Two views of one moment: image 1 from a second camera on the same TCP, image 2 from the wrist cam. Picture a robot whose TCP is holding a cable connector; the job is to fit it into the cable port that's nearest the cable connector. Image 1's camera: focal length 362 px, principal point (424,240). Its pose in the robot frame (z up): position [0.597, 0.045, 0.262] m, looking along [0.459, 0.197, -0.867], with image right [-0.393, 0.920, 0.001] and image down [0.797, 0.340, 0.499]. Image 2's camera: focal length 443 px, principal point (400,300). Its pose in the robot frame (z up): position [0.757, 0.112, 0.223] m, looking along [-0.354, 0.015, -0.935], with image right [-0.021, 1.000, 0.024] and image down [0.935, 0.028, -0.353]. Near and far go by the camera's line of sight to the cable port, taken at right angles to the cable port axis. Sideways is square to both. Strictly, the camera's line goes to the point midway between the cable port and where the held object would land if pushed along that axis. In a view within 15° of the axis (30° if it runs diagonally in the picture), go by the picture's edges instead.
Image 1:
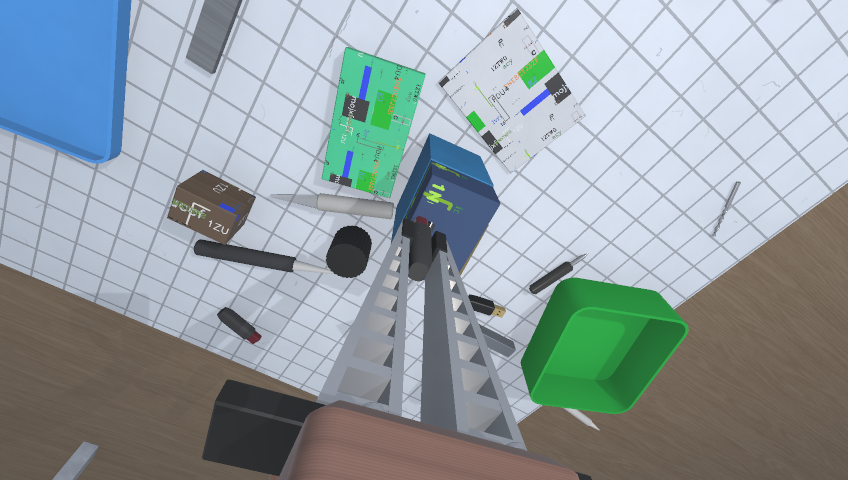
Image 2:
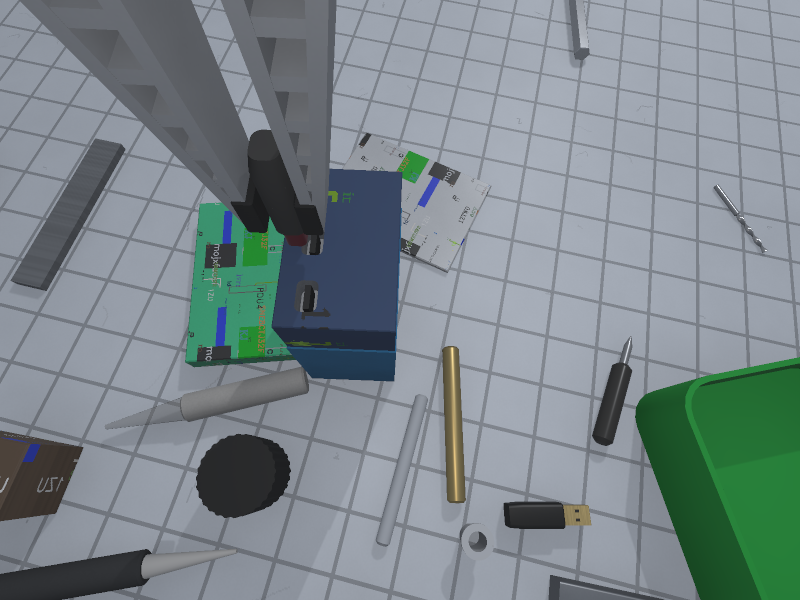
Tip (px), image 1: (419,225)
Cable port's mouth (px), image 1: (425,230)
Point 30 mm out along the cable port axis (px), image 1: (426,259)
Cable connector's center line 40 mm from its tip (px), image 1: (418,266)
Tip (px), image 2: (298,232)
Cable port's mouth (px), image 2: (313,240)
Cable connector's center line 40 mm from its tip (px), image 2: (269,156)
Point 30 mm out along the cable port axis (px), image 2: (296,189)
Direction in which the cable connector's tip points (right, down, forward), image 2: [-0.02, 0.35, 0.94]
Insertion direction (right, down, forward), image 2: [-0.02, 0.35, 0.94]
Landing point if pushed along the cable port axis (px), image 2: (299,234)
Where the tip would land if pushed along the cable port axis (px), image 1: (419,223)

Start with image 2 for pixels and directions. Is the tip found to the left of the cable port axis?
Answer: Yes

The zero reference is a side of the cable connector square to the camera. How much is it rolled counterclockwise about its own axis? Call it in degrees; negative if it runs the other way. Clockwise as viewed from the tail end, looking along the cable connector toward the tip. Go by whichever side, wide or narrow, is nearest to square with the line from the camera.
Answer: -25

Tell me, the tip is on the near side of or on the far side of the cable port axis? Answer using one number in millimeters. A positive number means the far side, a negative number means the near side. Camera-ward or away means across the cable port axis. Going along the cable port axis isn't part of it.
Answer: 3.8

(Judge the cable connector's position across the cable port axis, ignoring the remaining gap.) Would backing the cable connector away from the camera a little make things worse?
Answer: Yes

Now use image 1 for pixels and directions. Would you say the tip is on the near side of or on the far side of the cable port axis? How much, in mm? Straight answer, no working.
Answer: Near side, 3.8 mm
